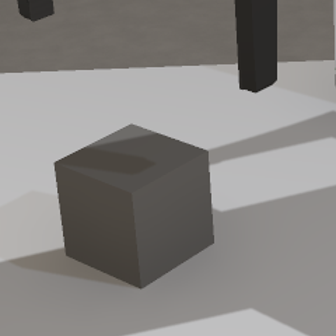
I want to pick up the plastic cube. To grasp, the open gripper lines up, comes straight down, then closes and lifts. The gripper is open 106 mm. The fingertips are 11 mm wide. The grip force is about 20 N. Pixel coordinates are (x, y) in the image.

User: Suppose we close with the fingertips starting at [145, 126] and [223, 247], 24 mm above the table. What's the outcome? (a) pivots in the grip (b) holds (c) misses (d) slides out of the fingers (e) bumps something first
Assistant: d
